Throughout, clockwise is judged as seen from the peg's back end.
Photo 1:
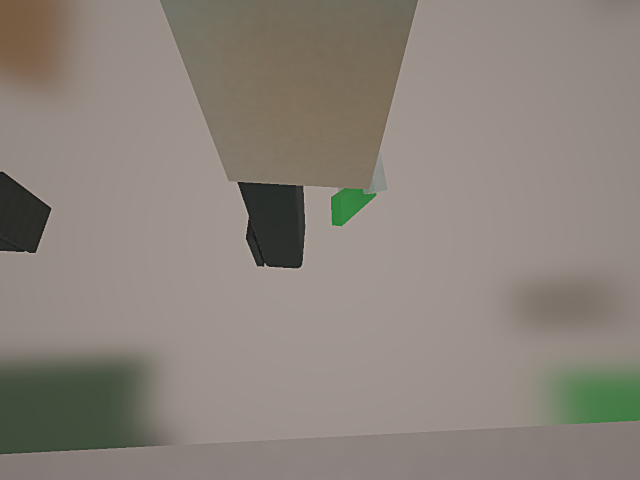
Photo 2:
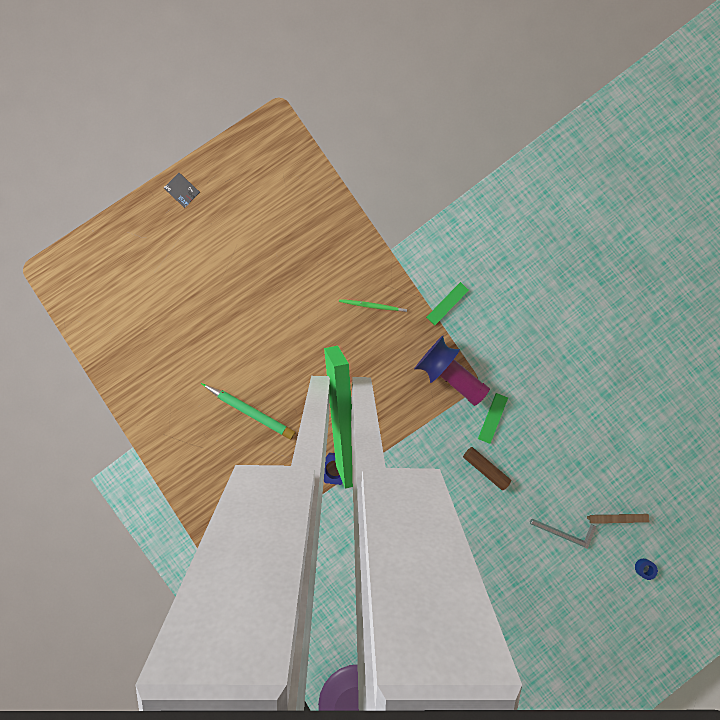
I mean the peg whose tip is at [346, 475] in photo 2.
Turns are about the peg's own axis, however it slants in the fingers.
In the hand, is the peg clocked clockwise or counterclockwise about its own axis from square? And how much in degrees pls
counterclockwise, 17°
